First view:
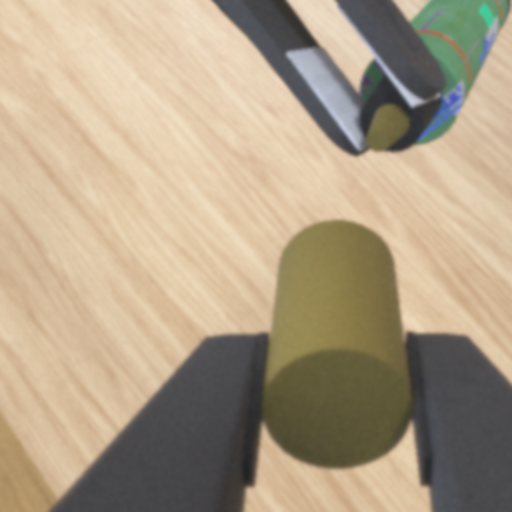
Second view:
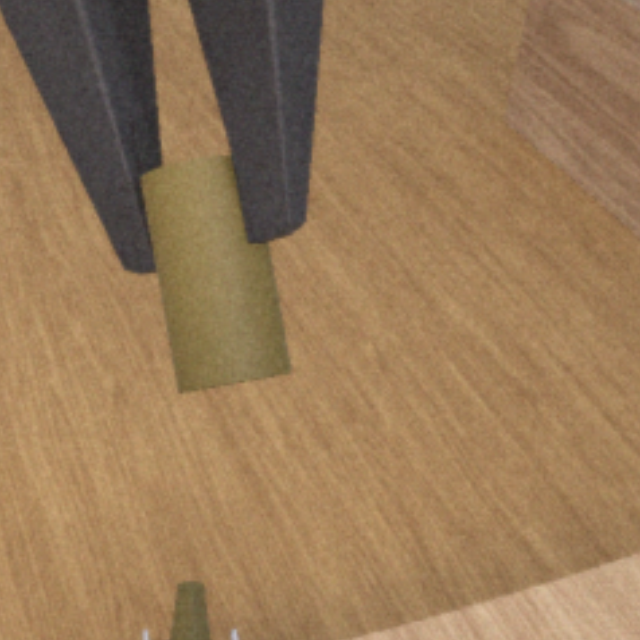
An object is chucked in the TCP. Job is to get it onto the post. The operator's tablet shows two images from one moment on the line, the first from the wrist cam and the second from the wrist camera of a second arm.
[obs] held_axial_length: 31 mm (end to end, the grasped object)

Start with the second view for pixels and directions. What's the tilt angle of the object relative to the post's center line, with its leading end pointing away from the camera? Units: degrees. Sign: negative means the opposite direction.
-11
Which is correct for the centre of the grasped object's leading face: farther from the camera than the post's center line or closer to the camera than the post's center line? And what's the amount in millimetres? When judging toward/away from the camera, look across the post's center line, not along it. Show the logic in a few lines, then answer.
The second view: leading end at [235, 383], post at [191, 585]
The first view: leading end at [337, 271], post at [377, 141]
Let g be the gap along the axis, d the offset away from the second view's camera, and s the offset to the right in the second view
s ≈ 5.6 mm
In the second view it looks 28.1 mm out along the axis: 0.93 g + 0.37 d - 0.01 s = 28.1
In the first view it looks 5.8 mm across the axis (right is positive): 0.95 d - 0.32 s = 5.8
Solving: g = 27.1 mm, d = 8.0 mm
=> 8.0 mm farther
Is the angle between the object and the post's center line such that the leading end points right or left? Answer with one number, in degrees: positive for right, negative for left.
+11
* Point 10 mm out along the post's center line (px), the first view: [362, 162]
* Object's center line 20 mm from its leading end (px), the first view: [337, 354]
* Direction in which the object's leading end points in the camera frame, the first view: [-0.01, -0.47, 0.88]
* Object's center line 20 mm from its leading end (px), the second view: [210, 243]
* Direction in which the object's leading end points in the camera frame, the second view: [0.17, 0.98, -0.14]
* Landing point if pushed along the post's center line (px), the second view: [231, 566]
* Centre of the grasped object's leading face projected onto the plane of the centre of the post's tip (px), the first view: [380, 198]
